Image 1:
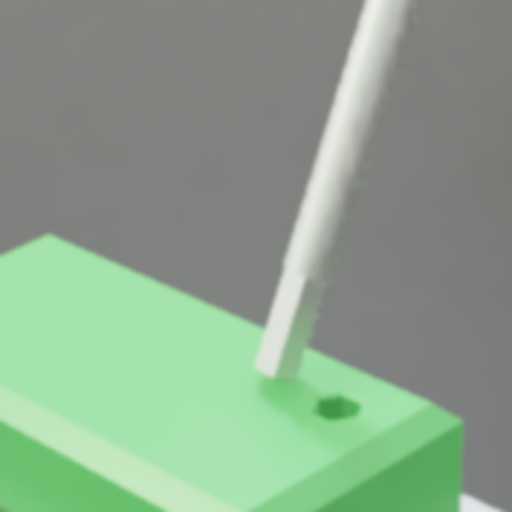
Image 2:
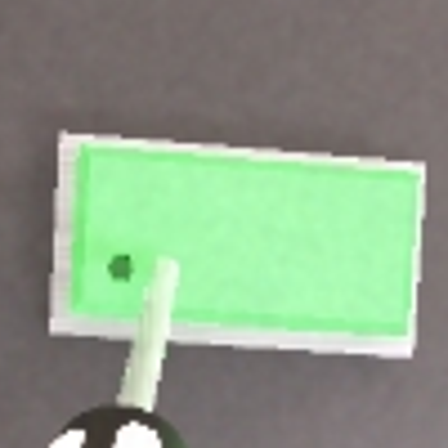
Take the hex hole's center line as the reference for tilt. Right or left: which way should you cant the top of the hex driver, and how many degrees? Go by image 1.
Left, 19 degrees
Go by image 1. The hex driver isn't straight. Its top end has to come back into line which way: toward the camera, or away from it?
toward
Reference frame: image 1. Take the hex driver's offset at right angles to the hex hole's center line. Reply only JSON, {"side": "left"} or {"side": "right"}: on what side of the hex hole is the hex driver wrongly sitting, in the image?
{"side": "left"}
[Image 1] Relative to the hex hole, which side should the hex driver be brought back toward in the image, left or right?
Right
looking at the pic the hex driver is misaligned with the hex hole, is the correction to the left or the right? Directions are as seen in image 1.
to the right
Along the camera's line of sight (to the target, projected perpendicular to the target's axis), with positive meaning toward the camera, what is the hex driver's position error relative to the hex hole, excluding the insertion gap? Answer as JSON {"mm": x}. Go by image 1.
{"mm": -4.8}
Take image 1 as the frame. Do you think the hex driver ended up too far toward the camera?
No
